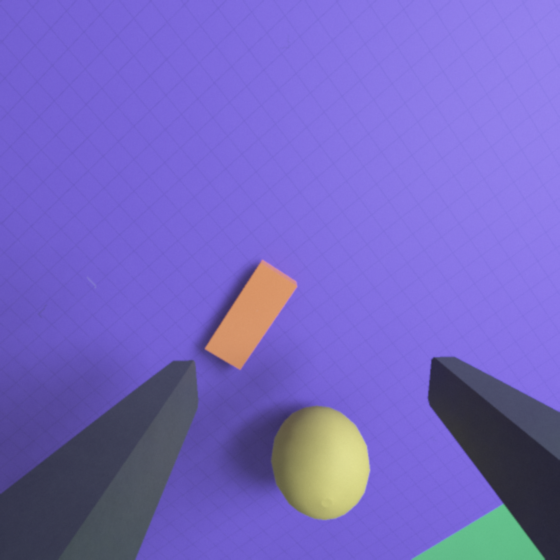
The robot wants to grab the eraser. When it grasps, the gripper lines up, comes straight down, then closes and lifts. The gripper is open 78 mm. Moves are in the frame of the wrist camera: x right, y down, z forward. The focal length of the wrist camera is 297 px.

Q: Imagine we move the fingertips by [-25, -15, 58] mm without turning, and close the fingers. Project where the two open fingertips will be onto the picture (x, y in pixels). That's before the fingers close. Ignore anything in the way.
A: [179, 317] and [326, 315]

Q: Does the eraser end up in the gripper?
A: Yes.

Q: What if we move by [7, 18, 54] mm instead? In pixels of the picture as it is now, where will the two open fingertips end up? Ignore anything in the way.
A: [240, 381] and [390, 379]

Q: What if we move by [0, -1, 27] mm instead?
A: [214, 358] and [397, 355]

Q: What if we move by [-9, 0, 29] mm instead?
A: [195, 359] and [374, 356]

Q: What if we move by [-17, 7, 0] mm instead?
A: [146, 402] and [378, 399]
